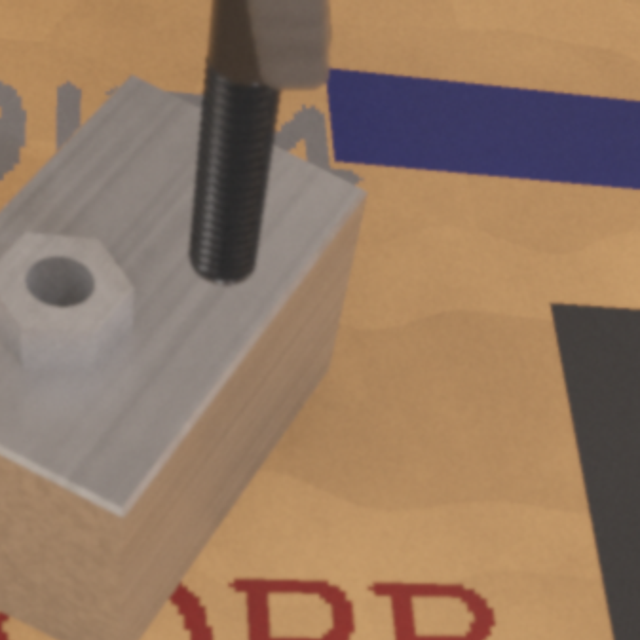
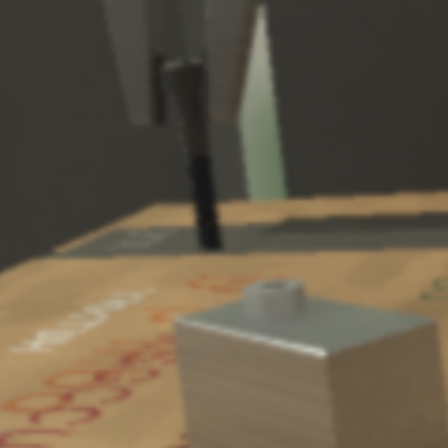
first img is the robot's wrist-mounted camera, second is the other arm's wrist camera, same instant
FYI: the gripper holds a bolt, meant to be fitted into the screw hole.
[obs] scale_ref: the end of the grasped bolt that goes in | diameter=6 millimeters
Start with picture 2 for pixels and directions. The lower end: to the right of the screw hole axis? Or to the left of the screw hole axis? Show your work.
Lower end at [211, 250], screw hole at [273, 285]
Gap along the axis ≈ 11.2 mm
Pushed straight in, it lands at [217, 302]
Its miss has a component of 57.2 px to the left
Scale that way ≈ 4.65 px/mm
Offset = 57.2 / 4.65 = 12.3 mm
Answer: left
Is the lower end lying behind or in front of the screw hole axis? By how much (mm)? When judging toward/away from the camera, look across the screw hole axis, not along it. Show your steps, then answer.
Picture 2: lower end at [211, 250], screw hole at [273, 285]
Picture 1: lower end at [222, 261], screw hole at [60, 281]
Let g be the gap along the axis, d the offset away from picture 2's camera, and s the offset to the right in picture 2
s ≈ -12.3 mm
In picture 2 it looks 8.8 mm out along the axis: 0.98 g + 0.21 d = 8.8
In picture 1 it looks 13.8 mm across the axis (right is positive): -0.93 d - 0.37 s = 13.8
Solving: g = 11.1 mm, d = -9.9 mm
Answer: 9.9 mm in front
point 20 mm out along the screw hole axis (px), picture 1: [56, 103]
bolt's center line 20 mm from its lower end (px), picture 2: [198, 157]
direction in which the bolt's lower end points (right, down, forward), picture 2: [0.14, 0.99, 0.00]
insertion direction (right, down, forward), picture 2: [0.12, 0.99, 0.01]
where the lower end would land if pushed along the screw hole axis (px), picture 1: [212, 350]
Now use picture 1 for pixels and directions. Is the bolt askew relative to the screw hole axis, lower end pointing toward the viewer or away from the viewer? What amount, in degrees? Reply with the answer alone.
1° away
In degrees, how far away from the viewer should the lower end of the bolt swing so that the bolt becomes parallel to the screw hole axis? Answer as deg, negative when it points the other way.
-1
